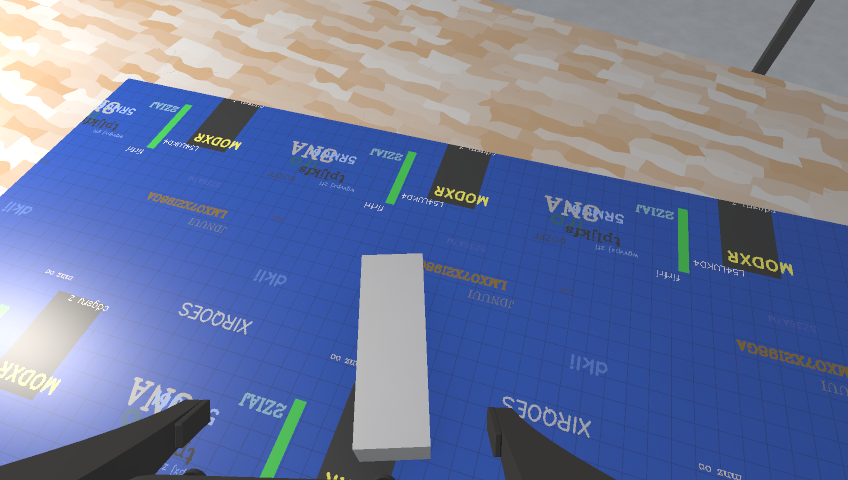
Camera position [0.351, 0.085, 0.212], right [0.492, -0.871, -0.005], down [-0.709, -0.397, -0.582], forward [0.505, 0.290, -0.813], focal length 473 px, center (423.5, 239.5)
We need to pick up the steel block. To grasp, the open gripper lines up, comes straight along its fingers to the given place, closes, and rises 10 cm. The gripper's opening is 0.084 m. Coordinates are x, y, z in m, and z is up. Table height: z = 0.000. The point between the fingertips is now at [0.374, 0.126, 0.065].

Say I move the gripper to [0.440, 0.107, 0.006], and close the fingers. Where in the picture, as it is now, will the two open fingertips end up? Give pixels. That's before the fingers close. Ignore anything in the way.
[390, 341] and [572, 345]

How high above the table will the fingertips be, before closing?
0.006 m

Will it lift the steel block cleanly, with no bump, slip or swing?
No.
